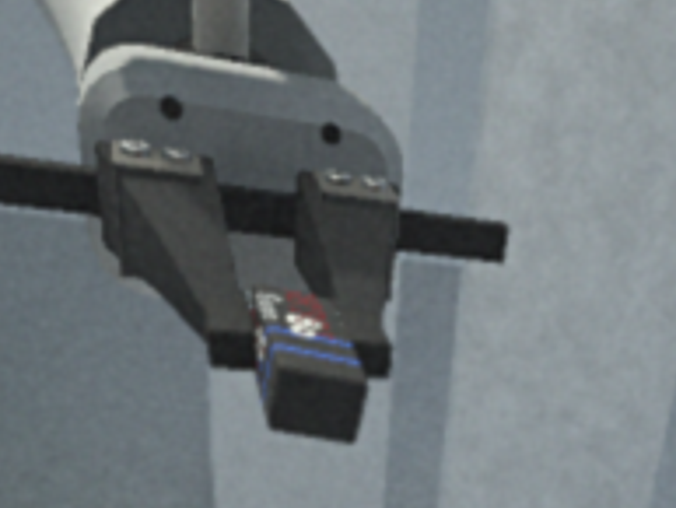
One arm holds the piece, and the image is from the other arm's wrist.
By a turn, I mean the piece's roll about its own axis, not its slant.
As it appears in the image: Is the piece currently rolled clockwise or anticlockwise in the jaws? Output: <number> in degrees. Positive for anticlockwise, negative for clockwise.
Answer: -8

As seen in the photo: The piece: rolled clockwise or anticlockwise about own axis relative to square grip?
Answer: clockwise

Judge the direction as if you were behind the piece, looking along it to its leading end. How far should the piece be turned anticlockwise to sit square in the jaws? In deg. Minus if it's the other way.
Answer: -8

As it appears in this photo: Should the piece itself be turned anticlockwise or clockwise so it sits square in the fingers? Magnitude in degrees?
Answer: anticlockwise, 8°
